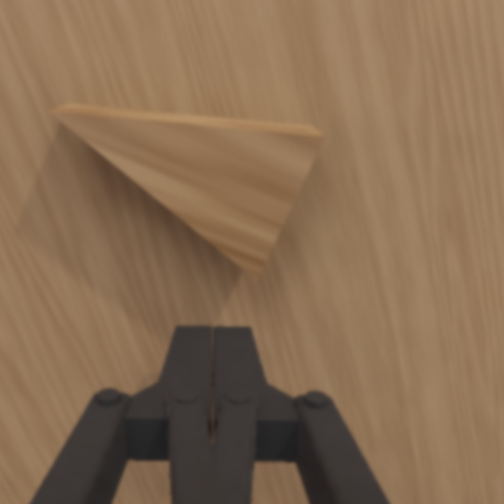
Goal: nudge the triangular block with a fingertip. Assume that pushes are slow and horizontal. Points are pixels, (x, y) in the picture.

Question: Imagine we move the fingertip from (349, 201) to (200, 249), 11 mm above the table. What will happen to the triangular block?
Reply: It slides, and turns clockwise by about 40° (seen from above).
